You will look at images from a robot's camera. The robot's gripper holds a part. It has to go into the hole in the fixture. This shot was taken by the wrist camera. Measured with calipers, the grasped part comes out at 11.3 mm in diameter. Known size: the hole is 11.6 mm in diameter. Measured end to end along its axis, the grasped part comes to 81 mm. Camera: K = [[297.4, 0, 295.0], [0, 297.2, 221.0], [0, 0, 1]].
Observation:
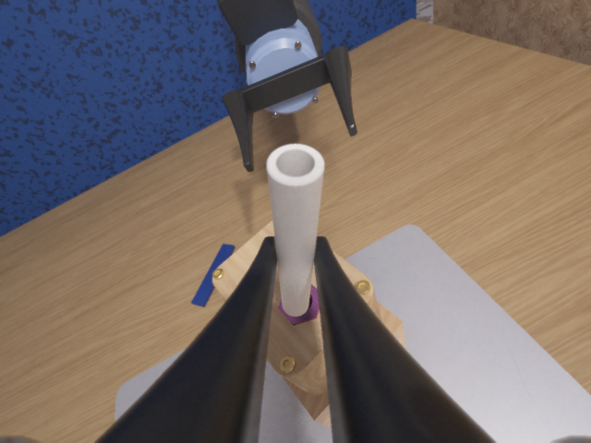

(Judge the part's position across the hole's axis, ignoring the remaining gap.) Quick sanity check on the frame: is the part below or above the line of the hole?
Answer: Below
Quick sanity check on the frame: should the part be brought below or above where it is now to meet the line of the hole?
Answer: Above
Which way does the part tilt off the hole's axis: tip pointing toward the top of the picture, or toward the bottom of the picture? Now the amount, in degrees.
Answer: up, 5°
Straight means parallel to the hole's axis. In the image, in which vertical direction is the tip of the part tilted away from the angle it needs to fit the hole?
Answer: Up
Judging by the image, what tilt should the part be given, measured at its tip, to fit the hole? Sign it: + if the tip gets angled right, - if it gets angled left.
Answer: 18°
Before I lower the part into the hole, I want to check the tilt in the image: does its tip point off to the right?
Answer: No
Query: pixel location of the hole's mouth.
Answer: [300, 301]
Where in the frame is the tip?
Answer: [295, 303]
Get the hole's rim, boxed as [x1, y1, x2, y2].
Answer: [287, 289, 312, 313]
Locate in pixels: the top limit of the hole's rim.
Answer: [299, 289]
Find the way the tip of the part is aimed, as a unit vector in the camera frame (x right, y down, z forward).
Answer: [0.00, 0.56, 0.83]
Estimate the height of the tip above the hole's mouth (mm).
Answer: 8.1 mm
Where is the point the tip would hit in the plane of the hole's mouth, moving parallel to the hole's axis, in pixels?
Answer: [301, 310]
